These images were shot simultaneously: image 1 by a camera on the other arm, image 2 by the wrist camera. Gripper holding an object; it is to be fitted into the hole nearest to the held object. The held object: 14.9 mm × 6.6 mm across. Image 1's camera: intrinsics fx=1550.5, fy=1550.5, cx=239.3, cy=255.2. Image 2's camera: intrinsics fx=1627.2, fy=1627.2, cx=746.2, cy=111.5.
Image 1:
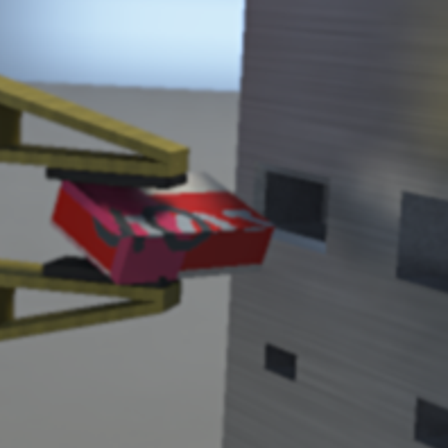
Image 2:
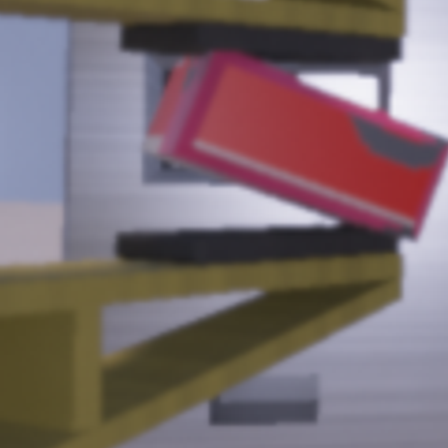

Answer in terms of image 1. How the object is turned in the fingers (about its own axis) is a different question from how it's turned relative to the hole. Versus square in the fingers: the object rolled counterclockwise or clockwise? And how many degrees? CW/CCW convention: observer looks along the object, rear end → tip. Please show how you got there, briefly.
Across its tip, its midline runs from [231, 237] to [242, 204]
Square in the fingers, that would run from [236, 239] to [238, 202]
So it's rolled about 20° clockwise
So: clockwise, 20 degrees

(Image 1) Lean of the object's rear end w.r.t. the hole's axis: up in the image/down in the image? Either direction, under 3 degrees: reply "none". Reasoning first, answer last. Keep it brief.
Tip at [237, 220]
20 mm back along its center line: [114, 228]
If it were straight, that would be at [97, 225]
The difference has a component of 2.9 px down in the image
At about 8.2 px/mm, that's 2.9 / 8.2 = 0.4 mm
Its rear end leans asin(0.4 / 20) = 1° that way, so its tip points up in the image
So: none

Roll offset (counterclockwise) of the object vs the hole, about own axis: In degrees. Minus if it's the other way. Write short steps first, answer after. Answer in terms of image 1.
Across its tip, its midline runs from [231, 237] to [242, 204]
Matched to the hole, that would run from [236, 239] to [238, 202]
So it's rolled about 20° clockwise
So: -20

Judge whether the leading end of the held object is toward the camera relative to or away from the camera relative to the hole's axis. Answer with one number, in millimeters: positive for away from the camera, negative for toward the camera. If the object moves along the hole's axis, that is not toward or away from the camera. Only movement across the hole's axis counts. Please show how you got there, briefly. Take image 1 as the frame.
Tip at [237, 220], hole at [289, 206]
Gap along the axis ≈ 7.7 mm
Pushed straight in, it lands at [287, 219]
Its miss has a component of 2.3 px away from the camera
Scale that way ≈ 4.11 px/mm
Offset = 2.3 / 4.11 = 0.6 mm
So: 0.6

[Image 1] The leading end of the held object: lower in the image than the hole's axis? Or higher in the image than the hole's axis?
lower

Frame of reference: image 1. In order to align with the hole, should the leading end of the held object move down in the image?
no

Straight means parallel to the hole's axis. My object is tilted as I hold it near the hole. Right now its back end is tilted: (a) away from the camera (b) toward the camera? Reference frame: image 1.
b

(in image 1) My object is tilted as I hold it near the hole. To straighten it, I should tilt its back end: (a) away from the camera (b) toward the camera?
a

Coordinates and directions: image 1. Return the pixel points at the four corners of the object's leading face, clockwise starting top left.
[212, 180], [274, 228], [262, 262], [201, 213]

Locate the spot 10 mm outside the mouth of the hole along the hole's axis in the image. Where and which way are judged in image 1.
[223, 208]

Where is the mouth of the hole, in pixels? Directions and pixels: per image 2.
[270, 121]

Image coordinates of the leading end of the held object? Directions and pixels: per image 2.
[260, 145]

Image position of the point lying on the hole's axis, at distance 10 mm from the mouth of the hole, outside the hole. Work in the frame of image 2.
[263, 121]

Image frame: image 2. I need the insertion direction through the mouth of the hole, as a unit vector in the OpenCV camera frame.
[-0.24, 0.01, 0.97]

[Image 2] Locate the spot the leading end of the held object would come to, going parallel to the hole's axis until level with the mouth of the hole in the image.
[265, 144]

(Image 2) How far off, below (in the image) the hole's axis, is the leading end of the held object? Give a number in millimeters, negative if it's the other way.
1.7

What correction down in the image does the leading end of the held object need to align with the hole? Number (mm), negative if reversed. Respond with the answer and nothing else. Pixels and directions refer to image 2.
-1.7
